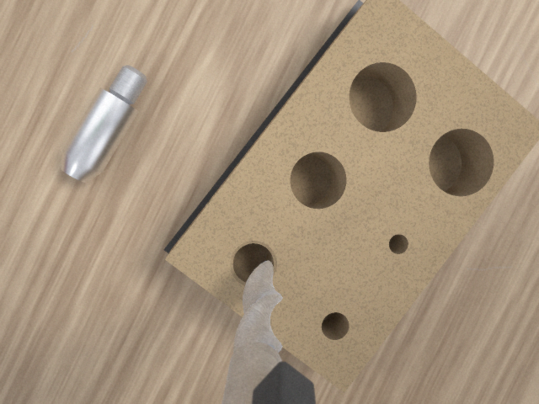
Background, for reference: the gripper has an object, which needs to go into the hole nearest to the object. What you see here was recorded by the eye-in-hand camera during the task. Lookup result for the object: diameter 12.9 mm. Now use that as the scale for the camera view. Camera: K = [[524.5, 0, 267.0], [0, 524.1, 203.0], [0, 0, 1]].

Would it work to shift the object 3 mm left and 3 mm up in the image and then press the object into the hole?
Not yet. Swing the object's rear end 6.9° right and 9.5° up in the image, pivoting on its leading end. Then make that move, and push it straight in.
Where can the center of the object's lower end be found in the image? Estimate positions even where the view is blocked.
(264, 277)
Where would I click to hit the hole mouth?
(253, 264)
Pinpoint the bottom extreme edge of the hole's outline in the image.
(253, 284)
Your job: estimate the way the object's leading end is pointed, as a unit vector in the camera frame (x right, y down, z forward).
[0.03, -0.22, 0.98]
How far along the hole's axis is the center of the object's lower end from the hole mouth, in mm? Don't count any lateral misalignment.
Can't tell exactly from nearly end-on: probably 0 to 21 mm. A side view would help.
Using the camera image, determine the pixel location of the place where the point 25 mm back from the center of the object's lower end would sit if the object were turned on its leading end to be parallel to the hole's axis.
(271, 292)
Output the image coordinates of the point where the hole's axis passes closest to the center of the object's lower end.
(255, 268)
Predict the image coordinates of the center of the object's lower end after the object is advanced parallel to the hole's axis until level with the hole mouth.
(262, 272)
